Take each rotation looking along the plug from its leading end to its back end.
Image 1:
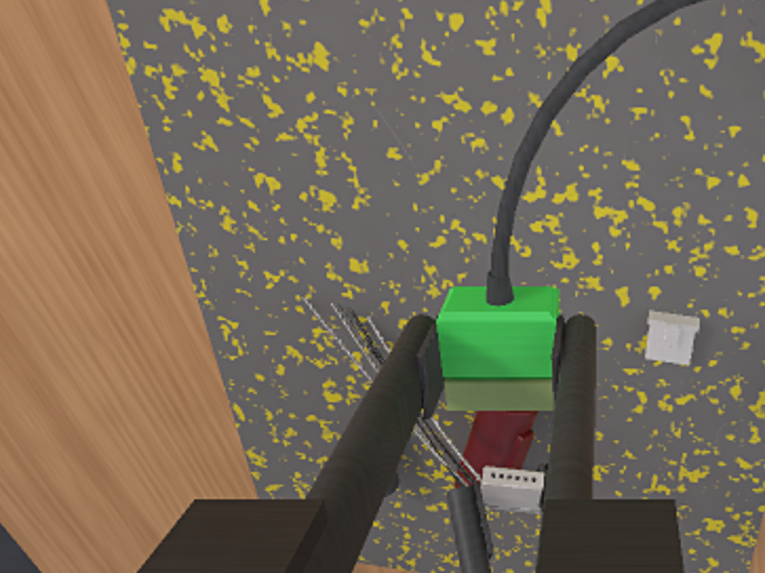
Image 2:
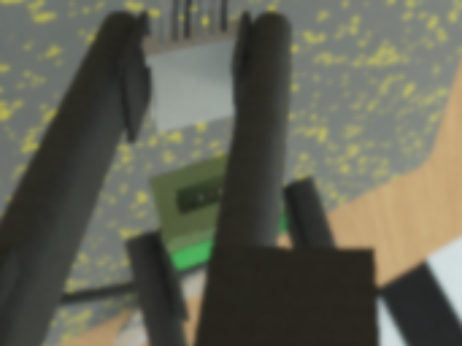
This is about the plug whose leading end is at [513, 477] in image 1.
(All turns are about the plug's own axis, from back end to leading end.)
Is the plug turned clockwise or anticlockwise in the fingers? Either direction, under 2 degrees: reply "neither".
Clockwise
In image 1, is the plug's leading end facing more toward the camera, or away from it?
Toward
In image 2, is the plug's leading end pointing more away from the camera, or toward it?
Away
